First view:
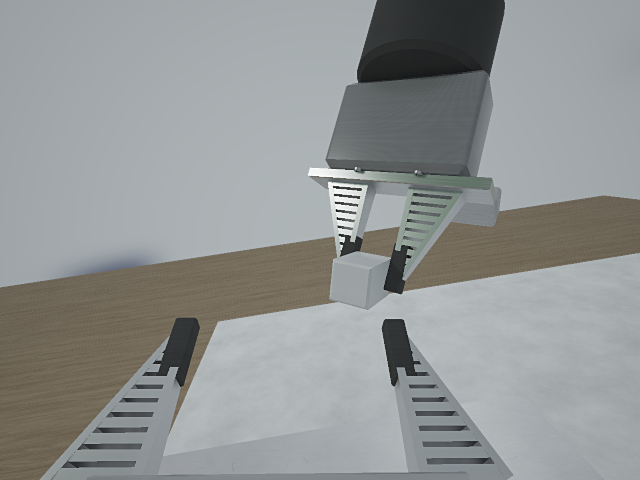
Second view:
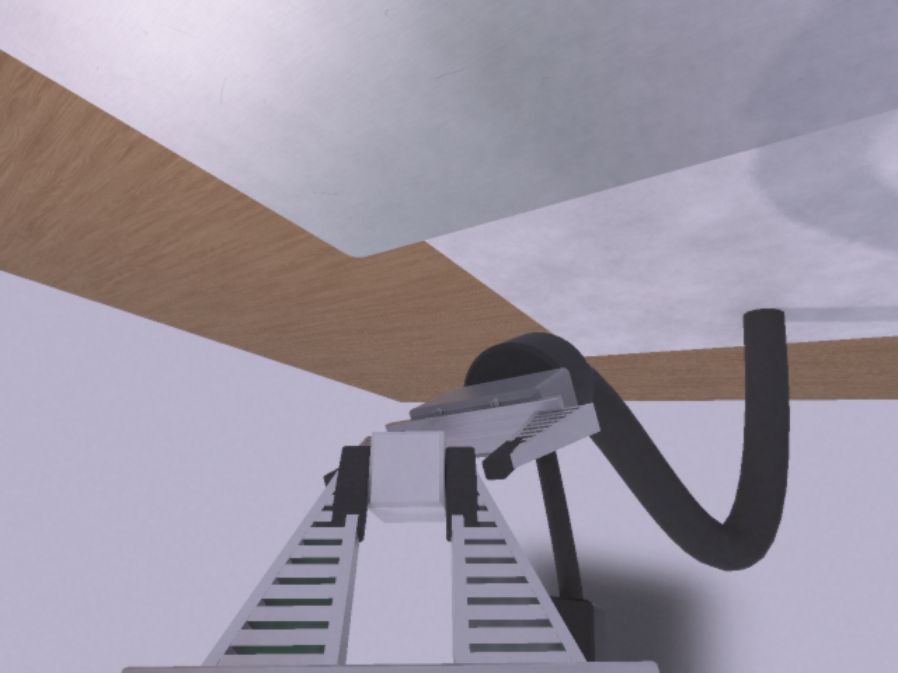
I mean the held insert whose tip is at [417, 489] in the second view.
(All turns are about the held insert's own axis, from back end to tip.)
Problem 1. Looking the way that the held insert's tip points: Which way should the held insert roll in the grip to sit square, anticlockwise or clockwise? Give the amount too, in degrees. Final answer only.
0 degrees
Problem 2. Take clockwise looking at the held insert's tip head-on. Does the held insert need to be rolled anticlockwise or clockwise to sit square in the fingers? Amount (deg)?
0 degrees
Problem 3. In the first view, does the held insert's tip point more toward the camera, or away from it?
Toward
